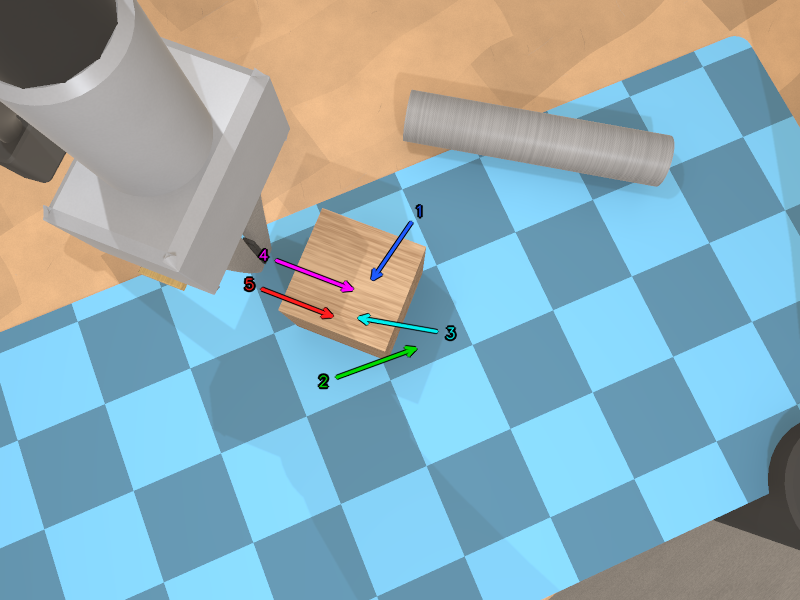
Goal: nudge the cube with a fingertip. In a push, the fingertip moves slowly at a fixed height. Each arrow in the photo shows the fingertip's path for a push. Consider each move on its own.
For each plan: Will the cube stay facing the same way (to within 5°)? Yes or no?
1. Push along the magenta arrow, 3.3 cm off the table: Yes
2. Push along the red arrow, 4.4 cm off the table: No
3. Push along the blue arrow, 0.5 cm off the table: Yes
